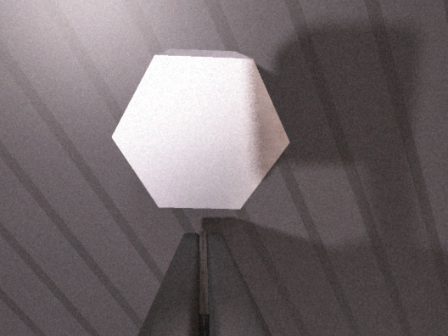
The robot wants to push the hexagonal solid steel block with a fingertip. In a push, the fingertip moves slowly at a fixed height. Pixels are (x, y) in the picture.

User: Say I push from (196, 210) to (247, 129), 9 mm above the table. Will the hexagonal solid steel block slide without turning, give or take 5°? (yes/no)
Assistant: no
